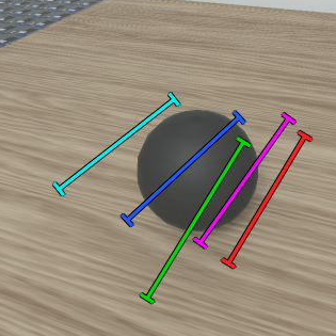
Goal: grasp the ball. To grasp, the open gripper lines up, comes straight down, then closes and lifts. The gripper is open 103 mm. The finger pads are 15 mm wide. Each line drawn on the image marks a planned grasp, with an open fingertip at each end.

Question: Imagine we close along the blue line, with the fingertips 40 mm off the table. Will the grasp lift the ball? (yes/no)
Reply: yes
